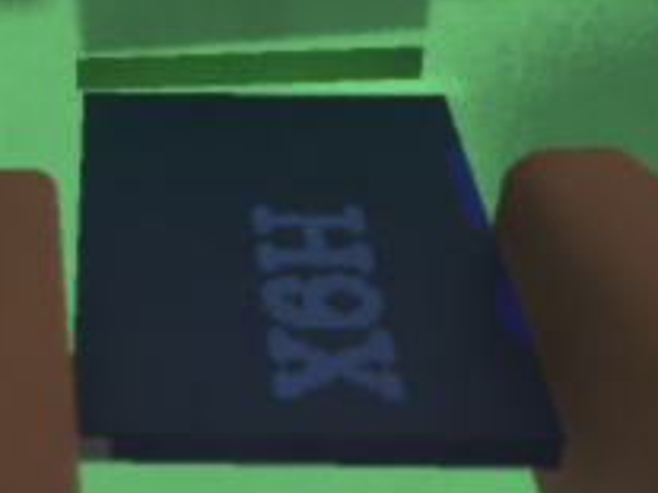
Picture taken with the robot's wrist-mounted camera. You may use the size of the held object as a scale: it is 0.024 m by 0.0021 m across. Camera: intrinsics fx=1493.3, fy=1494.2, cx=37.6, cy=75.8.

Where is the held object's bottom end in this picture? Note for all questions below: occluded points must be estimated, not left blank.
[261, 104]
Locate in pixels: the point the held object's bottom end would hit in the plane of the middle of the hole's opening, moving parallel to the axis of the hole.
[249, 68]
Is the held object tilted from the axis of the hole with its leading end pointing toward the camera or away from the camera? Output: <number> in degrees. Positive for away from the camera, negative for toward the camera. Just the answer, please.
-1.9
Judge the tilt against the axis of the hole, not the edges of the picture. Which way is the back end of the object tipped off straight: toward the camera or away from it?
The back end is tipped away from the camera.
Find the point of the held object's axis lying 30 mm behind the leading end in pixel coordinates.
[309, 424]
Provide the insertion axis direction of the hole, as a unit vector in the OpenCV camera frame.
[-0.03, -0.46, 0.89]
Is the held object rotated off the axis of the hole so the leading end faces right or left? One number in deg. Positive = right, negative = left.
5.3
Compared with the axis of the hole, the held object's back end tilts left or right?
left
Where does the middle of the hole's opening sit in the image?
[249, 68]
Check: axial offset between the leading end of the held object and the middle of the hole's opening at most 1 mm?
no
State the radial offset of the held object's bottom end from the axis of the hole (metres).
0.0000 m
